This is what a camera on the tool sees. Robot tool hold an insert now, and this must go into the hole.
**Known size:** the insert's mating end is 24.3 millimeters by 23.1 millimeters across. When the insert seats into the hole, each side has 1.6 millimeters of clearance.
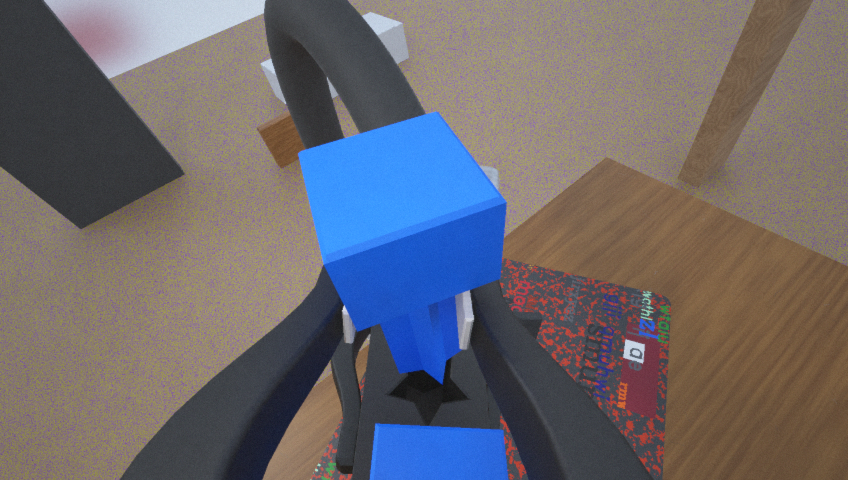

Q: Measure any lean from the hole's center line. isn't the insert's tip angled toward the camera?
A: no

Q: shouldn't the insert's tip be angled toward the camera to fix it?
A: yes

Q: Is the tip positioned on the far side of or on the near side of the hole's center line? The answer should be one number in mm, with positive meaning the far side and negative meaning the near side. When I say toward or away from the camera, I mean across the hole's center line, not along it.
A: 2.4

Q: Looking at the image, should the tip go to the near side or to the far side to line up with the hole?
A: Near side

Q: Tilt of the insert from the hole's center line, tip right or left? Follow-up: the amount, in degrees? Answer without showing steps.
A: 9 degrees right

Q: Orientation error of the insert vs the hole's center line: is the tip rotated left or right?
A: Right

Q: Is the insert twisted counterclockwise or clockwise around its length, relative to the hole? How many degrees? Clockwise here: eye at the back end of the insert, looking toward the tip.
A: 21 degrees counterclockwise

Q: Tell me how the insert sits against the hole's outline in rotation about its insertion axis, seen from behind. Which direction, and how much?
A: Counterclockwise, 21 degrees

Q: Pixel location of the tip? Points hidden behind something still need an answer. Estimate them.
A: (429, 351)

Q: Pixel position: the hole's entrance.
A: (428, 382)

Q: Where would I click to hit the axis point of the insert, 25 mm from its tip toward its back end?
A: (421, 316)

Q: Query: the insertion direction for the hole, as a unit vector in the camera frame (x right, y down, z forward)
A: [-0.06, 0.67, 0.74]

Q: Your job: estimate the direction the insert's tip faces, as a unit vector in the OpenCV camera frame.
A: [0.11, 0.65, 0.75]

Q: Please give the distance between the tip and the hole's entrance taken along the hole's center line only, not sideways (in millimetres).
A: 21.4

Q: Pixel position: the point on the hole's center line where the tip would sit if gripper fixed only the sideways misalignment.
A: (433, 359)

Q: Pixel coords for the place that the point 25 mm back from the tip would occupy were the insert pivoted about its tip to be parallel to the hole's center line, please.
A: (435, 315)

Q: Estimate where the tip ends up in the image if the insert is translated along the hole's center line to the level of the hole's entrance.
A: (425, 375)
